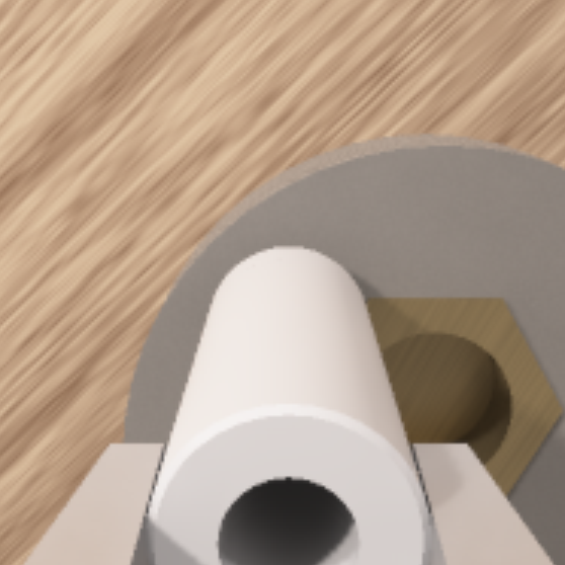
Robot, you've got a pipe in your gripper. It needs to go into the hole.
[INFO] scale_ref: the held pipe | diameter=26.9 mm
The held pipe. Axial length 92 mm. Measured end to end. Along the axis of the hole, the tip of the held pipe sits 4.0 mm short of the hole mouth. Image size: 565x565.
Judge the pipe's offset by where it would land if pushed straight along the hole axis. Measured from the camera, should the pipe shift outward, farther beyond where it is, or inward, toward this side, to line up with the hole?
Outward

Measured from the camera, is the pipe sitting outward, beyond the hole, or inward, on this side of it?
Inward

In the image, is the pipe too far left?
Yes

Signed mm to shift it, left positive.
-21 mm

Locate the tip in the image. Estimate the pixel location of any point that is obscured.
[288, 325]

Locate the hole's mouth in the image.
[432, 409]

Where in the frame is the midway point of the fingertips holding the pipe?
[288, 468]

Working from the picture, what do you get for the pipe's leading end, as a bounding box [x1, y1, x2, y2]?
[209, 247, 367, 401]

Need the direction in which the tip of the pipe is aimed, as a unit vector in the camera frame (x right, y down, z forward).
[0.00, -0.23, 0.97]

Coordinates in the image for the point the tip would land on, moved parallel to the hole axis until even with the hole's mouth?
[288, 320]
